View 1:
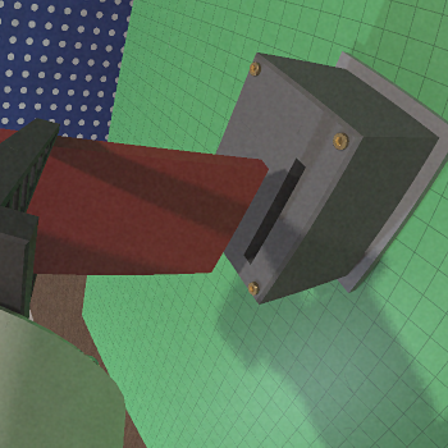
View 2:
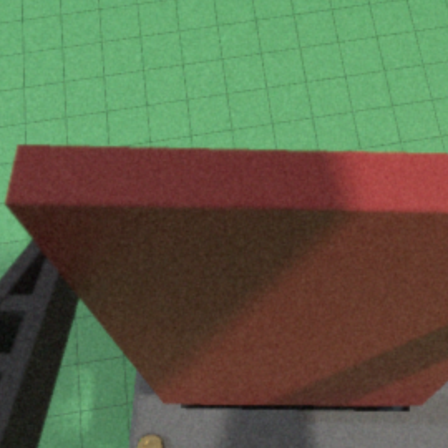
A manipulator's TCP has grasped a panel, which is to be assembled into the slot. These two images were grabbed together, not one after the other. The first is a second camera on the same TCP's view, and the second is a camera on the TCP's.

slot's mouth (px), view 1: (272, 215)
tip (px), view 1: (235, 220)
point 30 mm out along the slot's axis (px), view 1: (210, 224)
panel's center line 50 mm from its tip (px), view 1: (103, 216)
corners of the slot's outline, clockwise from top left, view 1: (296, 157), (305, 167), (250, 264), (243, 254)
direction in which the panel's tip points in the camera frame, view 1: [0.89, 0.12, 0.43]
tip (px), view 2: (293, 390)
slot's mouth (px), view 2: (295, 396)
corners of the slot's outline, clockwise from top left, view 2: (182, 381), (409, 384), (410, 411), (180, 408)
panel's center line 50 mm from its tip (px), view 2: (303, 322)
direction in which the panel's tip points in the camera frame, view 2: [-0.04, 0.45, 0.89]
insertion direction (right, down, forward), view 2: [0.01, 0.34, 0.94]
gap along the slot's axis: 19 mm
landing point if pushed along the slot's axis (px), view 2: (295, 396)
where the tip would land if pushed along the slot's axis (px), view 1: (272, 215)

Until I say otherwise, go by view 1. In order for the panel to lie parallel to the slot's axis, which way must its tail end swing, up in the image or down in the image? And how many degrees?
down, 7°

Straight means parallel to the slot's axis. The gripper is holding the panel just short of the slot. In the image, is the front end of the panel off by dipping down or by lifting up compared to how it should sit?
down

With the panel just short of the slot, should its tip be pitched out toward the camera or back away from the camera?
Back away from the camera

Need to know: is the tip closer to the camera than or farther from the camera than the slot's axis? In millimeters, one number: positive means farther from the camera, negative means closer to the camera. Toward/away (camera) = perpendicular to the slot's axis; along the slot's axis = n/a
0

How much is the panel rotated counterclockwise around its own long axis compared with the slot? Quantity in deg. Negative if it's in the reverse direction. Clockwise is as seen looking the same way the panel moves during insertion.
1

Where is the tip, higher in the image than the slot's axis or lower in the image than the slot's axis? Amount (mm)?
0 mm

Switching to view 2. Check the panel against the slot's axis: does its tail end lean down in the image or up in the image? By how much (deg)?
up, 7°
